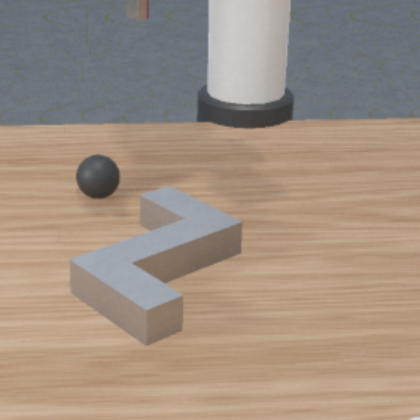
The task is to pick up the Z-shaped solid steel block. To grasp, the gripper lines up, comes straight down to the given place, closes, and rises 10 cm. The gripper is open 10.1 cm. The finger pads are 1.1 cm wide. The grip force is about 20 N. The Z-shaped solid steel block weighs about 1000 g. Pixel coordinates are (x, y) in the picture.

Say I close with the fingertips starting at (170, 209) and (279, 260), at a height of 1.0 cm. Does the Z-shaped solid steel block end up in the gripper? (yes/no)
no
